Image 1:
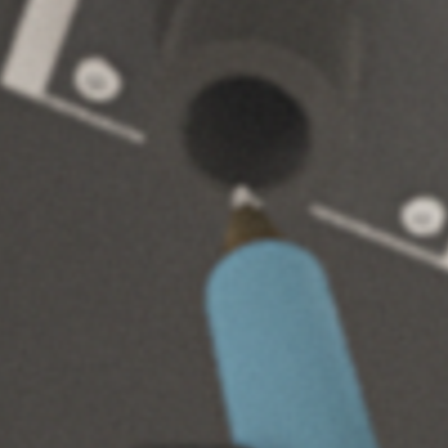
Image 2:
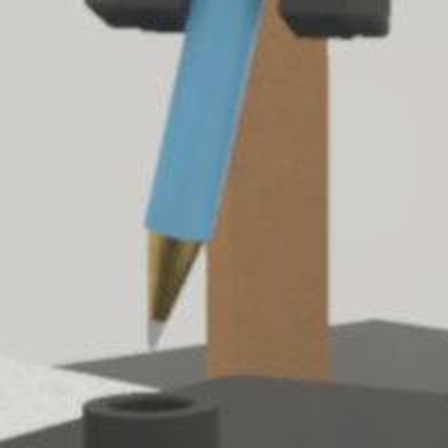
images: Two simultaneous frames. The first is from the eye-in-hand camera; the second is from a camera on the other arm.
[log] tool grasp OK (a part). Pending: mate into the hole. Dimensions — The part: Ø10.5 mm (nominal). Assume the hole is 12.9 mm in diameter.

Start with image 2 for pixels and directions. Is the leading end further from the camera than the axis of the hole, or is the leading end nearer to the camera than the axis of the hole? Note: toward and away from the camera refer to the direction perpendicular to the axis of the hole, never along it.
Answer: nearer

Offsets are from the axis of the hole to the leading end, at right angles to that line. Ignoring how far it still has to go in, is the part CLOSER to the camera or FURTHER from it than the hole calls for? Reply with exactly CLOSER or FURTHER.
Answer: CLOSER

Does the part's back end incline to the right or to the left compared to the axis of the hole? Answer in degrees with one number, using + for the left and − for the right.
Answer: -13

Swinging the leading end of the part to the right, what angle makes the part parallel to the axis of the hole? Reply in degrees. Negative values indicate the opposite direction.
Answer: +13

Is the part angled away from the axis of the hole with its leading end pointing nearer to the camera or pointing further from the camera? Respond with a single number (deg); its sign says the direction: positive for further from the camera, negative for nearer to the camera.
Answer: +3

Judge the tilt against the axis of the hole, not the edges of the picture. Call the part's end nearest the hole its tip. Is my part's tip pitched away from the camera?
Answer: Yes.
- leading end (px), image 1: (241, 192)
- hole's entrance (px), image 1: (245, 136)
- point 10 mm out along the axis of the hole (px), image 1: (234, 185)
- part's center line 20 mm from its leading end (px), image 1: (269, 305)
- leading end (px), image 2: (151, 348)
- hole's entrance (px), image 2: (151, 403)
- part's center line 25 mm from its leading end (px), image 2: (186, 187)
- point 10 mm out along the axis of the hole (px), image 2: (150, 338)
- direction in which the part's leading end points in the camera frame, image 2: [-0.22, 0.97, 0.10]
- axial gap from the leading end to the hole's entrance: 8.7 mm
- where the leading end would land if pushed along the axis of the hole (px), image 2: (151, 405)
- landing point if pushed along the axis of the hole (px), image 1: (250, 150)

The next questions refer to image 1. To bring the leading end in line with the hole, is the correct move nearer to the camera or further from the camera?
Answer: nearer
